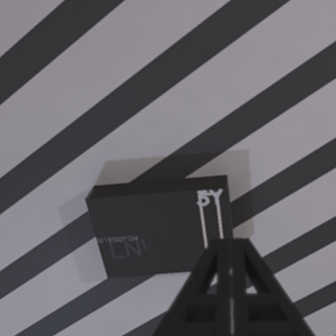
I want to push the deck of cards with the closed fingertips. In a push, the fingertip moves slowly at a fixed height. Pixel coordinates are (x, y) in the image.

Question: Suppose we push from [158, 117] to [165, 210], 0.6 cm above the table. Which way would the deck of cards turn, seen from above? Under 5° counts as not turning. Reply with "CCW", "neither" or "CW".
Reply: neither
